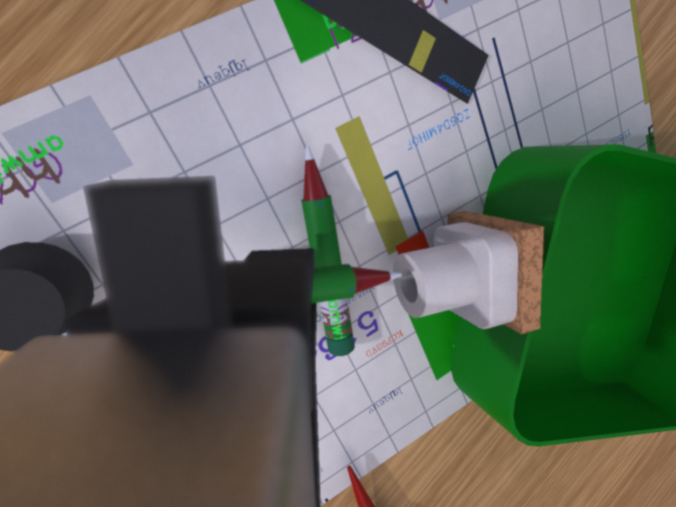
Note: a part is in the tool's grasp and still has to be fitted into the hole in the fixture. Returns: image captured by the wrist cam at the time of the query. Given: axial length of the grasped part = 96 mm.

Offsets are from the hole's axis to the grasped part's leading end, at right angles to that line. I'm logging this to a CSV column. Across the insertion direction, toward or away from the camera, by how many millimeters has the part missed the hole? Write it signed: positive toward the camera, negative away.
12

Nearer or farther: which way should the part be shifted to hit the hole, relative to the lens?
Farther

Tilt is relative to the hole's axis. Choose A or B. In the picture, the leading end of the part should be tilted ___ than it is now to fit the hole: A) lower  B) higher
B

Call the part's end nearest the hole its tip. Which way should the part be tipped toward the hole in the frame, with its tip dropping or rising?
rising

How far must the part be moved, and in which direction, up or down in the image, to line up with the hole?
5 mm down

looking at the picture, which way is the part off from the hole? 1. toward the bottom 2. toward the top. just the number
2

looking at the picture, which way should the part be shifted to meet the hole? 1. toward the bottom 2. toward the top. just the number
1
